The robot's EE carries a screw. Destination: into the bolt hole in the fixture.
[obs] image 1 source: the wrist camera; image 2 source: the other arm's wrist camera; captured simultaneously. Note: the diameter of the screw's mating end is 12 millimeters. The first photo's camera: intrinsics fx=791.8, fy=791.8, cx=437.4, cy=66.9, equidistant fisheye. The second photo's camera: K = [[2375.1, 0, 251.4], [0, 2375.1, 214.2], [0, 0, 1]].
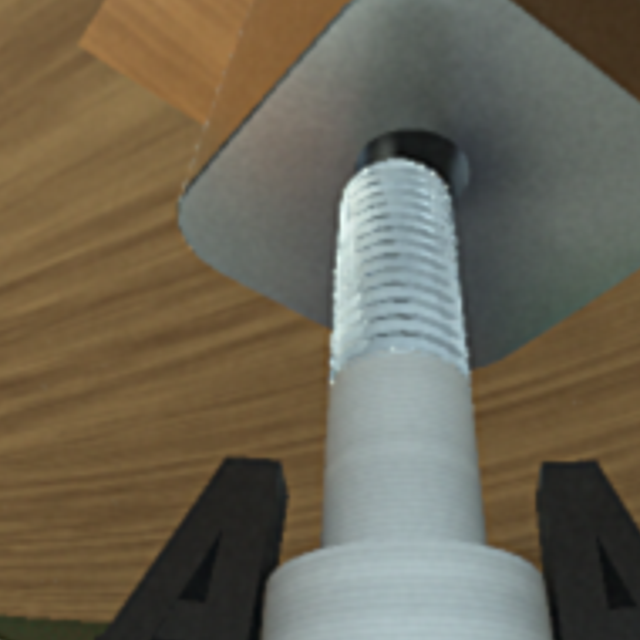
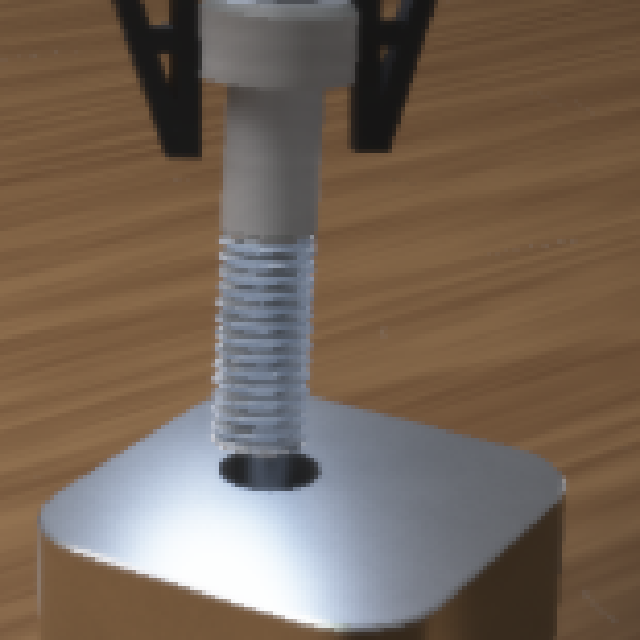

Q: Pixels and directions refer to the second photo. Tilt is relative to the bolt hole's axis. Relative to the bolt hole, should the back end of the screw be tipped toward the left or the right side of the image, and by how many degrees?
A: Toward the left side, 2 degrees
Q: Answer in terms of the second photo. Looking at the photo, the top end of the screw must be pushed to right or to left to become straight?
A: left
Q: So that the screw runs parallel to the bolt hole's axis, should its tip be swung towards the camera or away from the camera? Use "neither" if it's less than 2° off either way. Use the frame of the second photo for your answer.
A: Away
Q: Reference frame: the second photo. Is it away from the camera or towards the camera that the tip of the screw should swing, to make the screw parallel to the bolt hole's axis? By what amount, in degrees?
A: Away, 7°
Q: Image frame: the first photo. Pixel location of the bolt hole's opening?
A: (412, 173)
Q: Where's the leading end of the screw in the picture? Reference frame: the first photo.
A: (396, 202)
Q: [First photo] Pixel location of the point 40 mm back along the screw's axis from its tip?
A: (403, 538)
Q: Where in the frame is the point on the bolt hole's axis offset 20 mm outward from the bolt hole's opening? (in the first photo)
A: (406, 317)
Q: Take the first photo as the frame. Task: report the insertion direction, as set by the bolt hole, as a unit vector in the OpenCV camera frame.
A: [0.00, -0.57, 0.82]
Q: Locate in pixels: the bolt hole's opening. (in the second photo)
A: (269, 469)
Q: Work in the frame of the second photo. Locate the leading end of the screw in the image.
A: (258, 442)
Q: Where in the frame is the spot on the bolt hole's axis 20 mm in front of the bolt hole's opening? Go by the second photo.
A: (272, 318)
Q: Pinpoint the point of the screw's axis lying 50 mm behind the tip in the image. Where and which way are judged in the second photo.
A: (278, 34)
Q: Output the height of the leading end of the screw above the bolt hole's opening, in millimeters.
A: 4 mm
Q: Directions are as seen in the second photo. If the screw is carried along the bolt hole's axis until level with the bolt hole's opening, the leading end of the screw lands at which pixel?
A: (257, 472)
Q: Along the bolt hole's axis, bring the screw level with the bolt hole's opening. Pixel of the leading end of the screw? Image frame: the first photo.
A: (398, 177)
